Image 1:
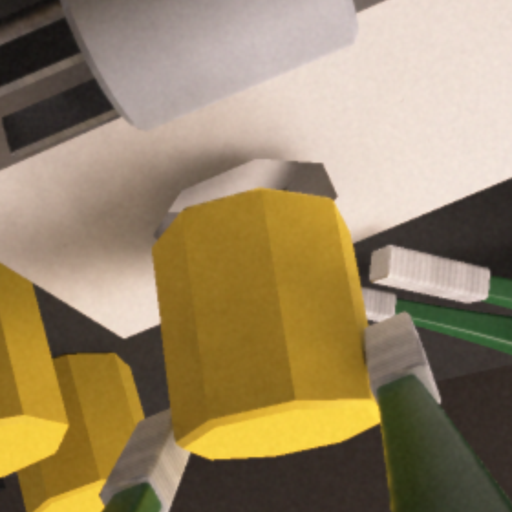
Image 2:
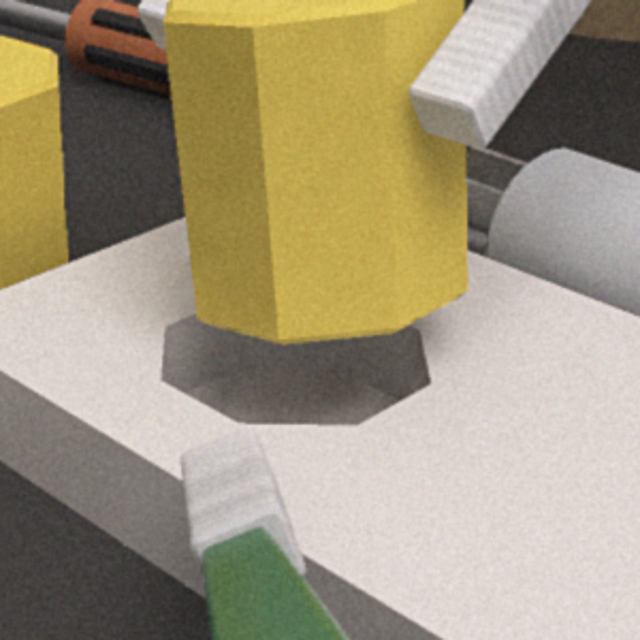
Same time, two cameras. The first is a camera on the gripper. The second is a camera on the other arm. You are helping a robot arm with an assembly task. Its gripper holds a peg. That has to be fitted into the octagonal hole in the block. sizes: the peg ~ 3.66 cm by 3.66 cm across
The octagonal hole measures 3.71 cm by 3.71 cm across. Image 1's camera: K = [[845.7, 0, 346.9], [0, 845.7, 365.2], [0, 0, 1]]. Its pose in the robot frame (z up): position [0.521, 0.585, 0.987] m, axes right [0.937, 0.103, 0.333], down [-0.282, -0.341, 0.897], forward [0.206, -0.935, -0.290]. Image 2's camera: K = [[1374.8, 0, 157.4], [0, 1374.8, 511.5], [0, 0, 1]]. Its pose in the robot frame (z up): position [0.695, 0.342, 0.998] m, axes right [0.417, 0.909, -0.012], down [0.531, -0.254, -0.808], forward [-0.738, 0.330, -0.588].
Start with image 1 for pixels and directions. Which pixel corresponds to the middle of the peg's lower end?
(252, 234)
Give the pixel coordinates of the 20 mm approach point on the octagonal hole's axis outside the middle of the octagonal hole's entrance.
(278, 299)
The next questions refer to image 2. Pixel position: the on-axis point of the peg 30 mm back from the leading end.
(313, 75)
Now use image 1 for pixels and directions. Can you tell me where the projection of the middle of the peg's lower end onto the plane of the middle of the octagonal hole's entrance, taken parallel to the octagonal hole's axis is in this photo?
(241, 202)
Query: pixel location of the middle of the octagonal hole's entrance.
(248, 215)
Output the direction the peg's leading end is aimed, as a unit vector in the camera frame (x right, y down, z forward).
[-0.17, -0.95, 0.28]
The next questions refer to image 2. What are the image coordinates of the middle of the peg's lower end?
(327, 293)
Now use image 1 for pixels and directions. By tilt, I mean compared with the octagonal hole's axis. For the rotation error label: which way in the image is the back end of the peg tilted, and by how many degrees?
Left, 9.6°
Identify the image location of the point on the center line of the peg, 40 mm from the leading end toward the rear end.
(283, 428)
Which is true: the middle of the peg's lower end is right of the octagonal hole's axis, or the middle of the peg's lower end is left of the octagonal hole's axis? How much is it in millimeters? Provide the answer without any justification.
left, 1 mm
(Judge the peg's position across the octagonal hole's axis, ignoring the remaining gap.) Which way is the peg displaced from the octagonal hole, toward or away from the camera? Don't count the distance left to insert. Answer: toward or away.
toward
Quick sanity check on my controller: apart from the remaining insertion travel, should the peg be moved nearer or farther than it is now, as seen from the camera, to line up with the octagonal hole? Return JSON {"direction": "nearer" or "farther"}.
{"direction": "farther"}
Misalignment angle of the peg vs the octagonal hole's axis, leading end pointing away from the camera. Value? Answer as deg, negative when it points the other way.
-1.1
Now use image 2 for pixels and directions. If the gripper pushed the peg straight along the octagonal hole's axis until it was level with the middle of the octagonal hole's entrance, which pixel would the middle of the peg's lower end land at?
(324, 340)
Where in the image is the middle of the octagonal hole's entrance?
(293, 354)
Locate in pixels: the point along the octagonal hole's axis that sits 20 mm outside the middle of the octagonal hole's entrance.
(300, 223)
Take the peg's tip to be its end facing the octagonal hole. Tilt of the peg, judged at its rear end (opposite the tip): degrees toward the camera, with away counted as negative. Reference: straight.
-6.6°
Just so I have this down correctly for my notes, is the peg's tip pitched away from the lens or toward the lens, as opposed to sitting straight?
Toward
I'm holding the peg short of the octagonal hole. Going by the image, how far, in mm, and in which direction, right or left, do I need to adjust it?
4 mm, left
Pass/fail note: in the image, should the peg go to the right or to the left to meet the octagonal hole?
To the left
